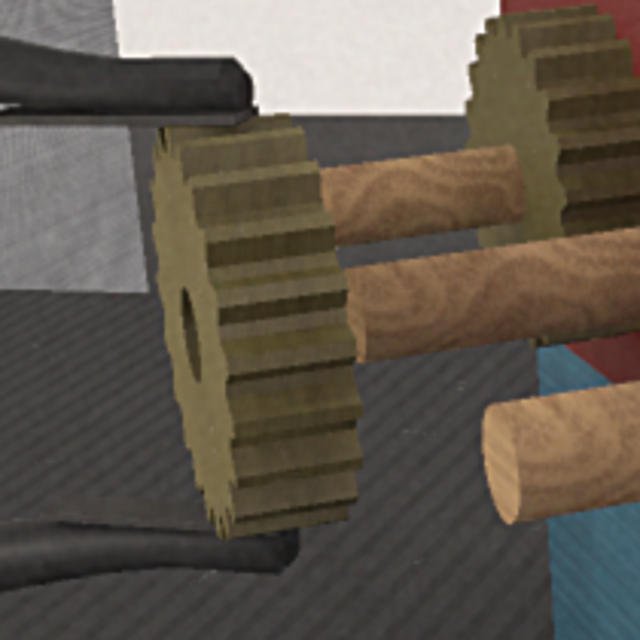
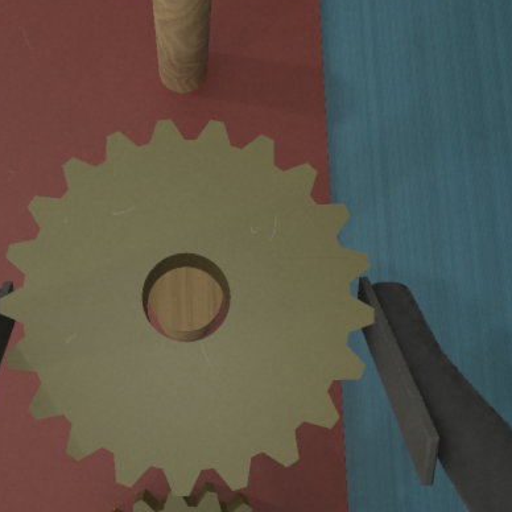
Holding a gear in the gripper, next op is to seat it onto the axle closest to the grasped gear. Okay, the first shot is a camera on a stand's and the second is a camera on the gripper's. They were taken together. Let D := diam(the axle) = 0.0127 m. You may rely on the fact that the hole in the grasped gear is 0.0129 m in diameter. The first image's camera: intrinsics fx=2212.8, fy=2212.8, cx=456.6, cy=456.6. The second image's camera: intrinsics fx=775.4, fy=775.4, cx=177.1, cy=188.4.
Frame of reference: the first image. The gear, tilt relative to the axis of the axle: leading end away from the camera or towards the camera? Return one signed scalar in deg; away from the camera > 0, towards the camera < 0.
0

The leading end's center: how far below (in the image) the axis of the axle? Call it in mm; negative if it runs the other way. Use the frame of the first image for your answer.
-1

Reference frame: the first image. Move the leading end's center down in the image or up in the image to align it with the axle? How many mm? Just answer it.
1 mm down

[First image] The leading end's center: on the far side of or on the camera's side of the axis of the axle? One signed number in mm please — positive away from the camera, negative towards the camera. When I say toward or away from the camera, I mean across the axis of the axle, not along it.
2

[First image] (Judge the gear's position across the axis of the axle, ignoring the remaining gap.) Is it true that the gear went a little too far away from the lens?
Yes
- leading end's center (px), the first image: (310, 318)
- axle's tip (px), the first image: (353, 316)
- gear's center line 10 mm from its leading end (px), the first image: (235, 329)
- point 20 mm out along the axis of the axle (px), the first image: (203, 338)
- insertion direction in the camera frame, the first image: [0.96, -0.16, 0.24]
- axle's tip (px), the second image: (185, 294)
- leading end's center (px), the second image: (186, 306)
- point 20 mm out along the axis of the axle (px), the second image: (185, 280)
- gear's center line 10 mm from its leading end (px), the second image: (186, 300)
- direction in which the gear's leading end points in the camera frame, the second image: [0.01, 0.23, 0.97]
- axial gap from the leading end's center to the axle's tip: 5 mm
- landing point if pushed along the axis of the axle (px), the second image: (186, 308)
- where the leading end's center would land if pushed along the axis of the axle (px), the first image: (349, 312)
